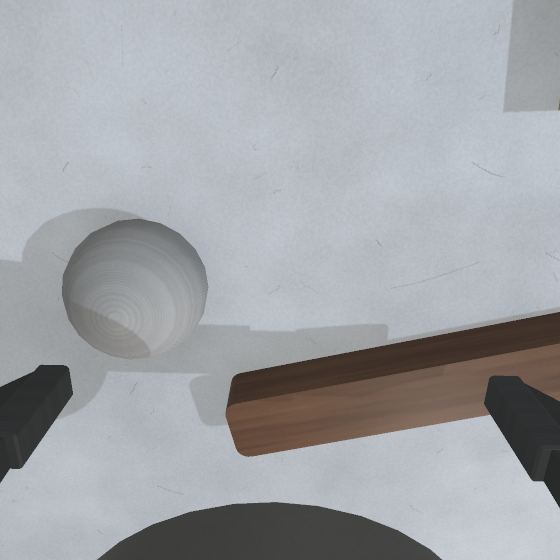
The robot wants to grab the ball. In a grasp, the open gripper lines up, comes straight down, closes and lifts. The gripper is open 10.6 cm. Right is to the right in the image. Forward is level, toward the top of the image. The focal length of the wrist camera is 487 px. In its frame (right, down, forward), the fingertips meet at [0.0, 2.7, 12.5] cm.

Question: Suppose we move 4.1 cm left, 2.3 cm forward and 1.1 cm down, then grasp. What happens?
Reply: It's held firmly, and lifts cleanly.
